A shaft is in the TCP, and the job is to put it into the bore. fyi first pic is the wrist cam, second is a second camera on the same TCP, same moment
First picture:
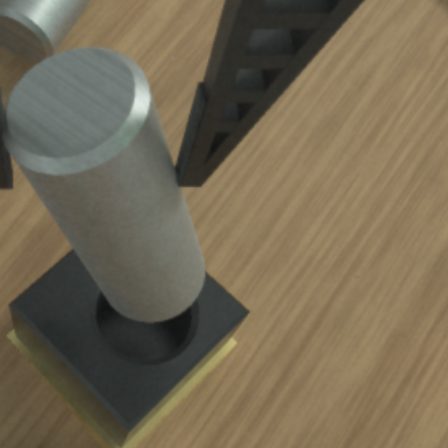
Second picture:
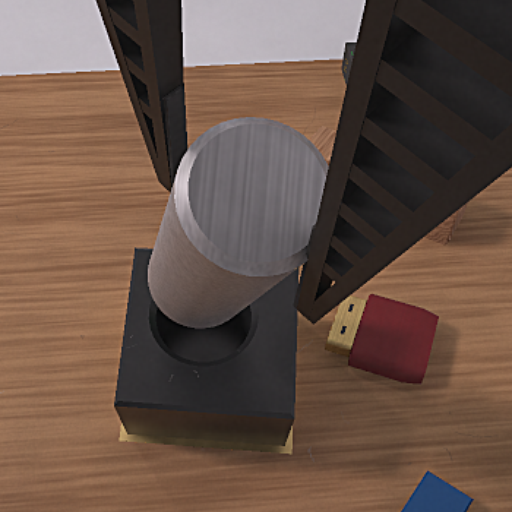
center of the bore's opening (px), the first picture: (144, 310)
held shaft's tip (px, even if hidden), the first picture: (153, 275)
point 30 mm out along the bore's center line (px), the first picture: (155, 274)
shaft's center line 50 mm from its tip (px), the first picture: (106, 178)
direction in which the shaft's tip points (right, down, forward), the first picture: [0.31, 0.45, 0.83]
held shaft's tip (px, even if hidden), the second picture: (198, 277)
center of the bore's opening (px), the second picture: (203, 314)
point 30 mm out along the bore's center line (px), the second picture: (201, 269)
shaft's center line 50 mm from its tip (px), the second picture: (231, 231)
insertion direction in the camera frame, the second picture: [0.03, 0.41, 0.91]
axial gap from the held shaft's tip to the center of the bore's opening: 26.4 mm
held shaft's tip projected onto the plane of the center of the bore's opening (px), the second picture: (201, 316)
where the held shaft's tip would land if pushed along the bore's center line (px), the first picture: (143, 307)

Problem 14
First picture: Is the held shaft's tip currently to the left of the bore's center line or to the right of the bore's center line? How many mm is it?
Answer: left, 0.3 mm

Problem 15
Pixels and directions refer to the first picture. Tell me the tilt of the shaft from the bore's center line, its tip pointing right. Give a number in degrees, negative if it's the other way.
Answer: 17.2

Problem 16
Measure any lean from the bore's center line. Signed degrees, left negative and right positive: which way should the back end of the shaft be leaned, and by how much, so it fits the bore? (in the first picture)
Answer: +17.2°

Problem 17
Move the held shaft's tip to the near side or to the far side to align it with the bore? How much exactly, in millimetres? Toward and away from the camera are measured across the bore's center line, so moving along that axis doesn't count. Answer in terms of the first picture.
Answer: near side, 1.0 mm

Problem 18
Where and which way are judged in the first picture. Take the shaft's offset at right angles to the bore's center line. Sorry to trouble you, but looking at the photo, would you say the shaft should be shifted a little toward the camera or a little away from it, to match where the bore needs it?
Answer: toward

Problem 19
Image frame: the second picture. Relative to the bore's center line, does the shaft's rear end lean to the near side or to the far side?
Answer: near side

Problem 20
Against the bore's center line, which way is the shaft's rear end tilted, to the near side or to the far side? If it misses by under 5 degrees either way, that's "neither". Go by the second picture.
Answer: near side
